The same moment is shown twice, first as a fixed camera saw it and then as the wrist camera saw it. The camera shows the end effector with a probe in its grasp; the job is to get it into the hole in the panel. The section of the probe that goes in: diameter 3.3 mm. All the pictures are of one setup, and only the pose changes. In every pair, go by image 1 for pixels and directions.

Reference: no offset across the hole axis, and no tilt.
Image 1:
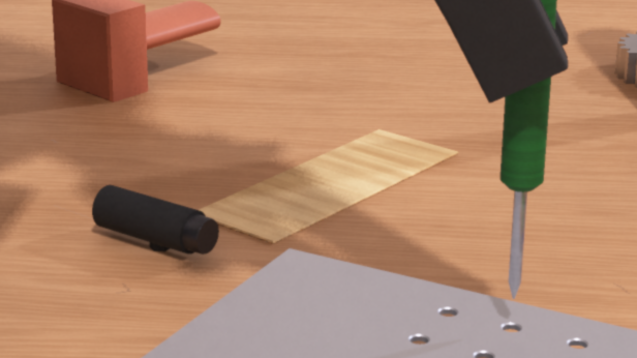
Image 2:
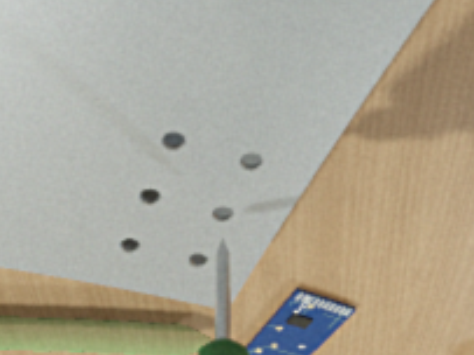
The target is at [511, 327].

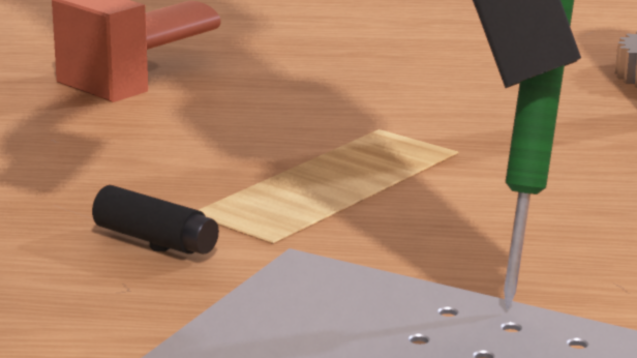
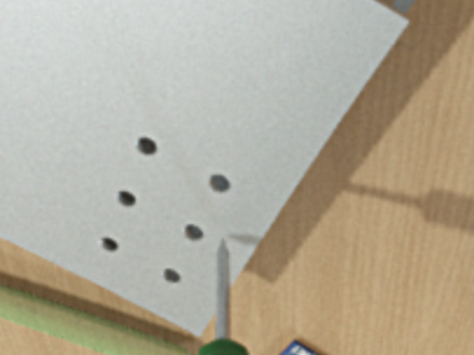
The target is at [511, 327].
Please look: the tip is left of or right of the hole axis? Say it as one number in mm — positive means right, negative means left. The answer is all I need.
-1.4
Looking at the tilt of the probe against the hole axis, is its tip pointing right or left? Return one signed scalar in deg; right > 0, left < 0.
-4
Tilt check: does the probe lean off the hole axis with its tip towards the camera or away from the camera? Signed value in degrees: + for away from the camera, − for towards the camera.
-20
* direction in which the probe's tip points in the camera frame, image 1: [-0.13, 0.99, 0.11]
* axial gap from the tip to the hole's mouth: 1.2 mm

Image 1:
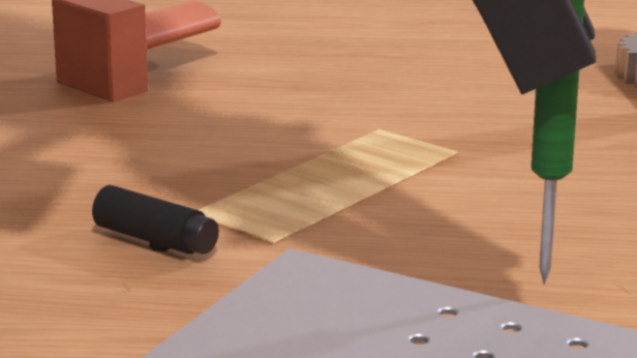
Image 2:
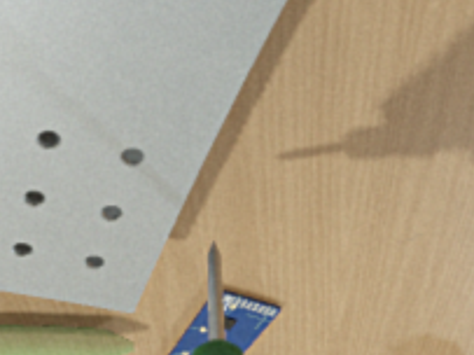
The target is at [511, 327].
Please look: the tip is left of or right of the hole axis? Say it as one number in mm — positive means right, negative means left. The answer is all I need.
7.5
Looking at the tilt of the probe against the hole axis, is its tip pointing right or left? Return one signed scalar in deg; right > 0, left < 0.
1
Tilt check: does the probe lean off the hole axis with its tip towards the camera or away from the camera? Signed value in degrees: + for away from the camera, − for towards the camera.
-2
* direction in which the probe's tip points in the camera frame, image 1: [0.02, 0.92, 0.40]
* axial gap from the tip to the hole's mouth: 2.1 mm

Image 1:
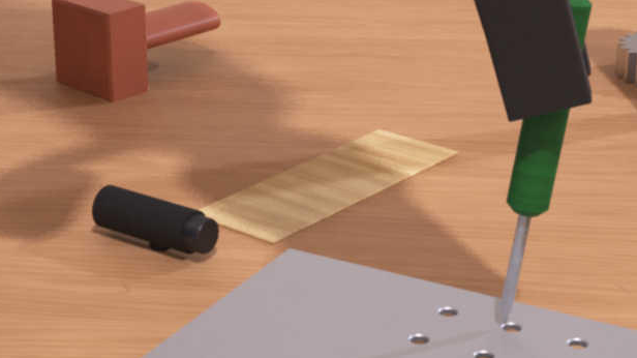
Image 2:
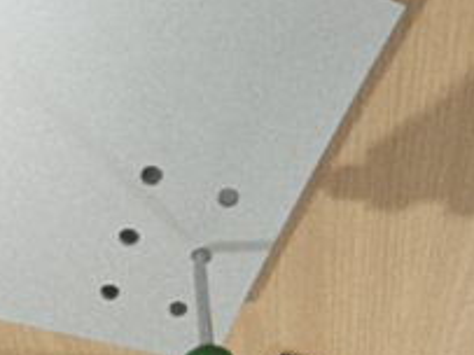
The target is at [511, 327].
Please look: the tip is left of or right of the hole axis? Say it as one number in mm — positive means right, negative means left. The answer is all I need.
-2.3
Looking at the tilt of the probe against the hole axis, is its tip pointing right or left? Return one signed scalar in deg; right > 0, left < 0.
-7
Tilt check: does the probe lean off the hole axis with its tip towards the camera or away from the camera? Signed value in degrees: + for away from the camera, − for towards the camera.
-5
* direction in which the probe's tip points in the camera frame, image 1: [-0.12, 0.92, 0.37]
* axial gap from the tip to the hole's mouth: 1.1 mm

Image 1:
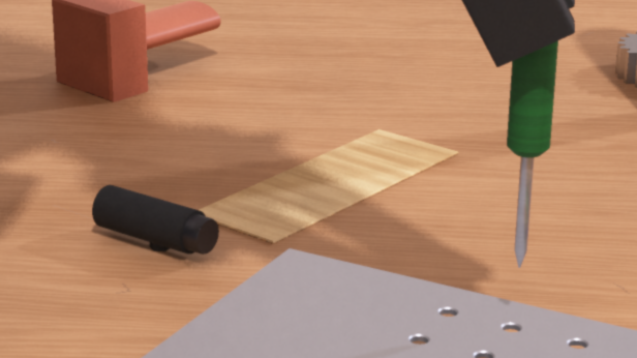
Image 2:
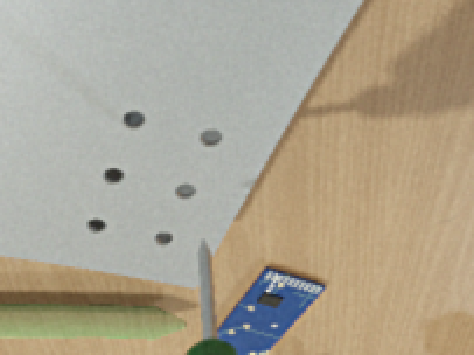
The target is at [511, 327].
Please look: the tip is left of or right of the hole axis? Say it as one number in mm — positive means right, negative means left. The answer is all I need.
0.9
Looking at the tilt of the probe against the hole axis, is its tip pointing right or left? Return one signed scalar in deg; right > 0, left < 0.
0
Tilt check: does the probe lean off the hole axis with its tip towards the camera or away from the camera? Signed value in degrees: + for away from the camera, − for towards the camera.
-2
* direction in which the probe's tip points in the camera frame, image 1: [0.01, 0.92, 0.39]
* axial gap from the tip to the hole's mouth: 15.3 mm
